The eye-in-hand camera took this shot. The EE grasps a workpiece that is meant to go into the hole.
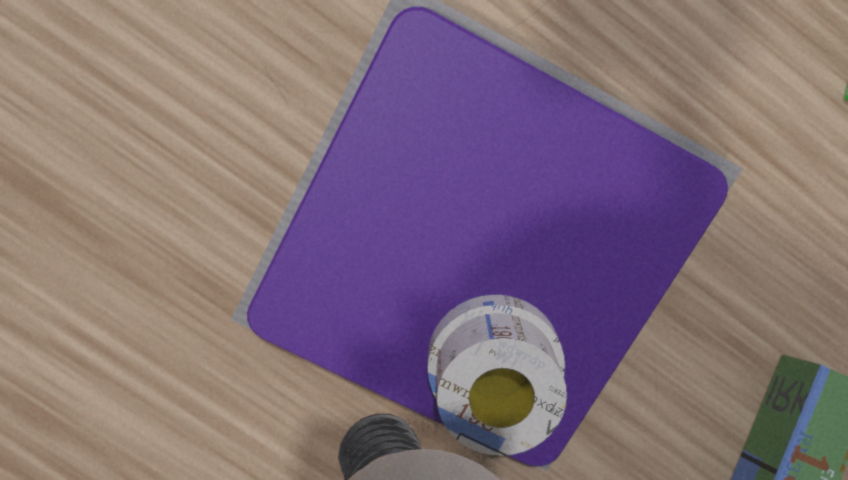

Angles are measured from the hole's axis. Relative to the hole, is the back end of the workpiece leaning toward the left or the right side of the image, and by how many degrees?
Toward the right side, 14 degrees

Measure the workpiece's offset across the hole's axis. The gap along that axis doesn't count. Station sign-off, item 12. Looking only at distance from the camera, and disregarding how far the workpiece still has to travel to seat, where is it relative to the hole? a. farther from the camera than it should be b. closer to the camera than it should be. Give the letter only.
b

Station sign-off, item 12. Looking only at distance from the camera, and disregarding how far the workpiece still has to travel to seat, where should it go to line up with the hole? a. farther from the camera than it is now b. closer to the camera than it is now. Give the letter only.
a

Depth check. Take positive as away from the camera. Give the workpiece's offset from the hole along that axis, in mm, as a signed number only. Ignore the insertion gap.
-13.8

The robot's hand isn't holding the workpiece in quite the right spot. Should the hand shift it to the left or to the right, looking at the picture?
It should shift it to the right.

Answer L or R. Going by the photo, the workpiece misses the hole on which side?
L
